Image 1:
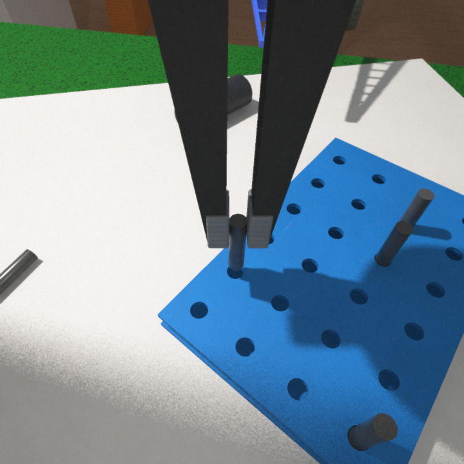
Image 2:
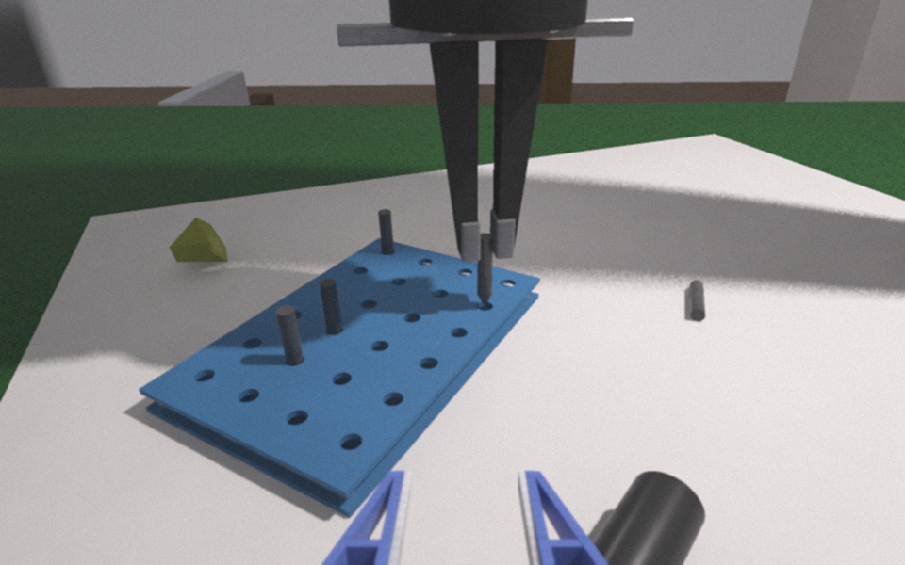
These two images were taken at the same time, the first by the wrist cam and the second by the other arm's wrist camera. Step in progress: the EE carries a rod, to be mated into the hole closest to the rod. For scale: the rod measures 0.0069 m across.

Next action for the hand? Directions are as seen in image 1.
It's lined up and straight, so guide it straight in.
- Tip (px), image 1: [235, 268]
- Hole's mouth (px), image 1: [235, 271]
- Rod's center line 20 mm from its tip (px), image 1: [237, 241]
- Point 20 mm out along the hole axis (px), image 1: [236, 246]
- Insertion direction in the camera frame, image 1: [0.00, 0.60, 0.80]
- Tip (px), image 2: [484, 301]
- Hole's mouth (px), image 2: [484, 306]
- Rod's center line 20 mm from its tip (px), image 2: [484, 263]
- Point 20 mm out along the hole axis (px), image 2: [485, 268]
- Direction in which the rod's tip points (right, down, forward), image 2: [0.01, 0.86, 0.51]
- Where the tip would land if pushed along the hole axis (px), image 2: [484, 306]
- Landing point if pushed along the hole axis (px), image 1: [235, 271]
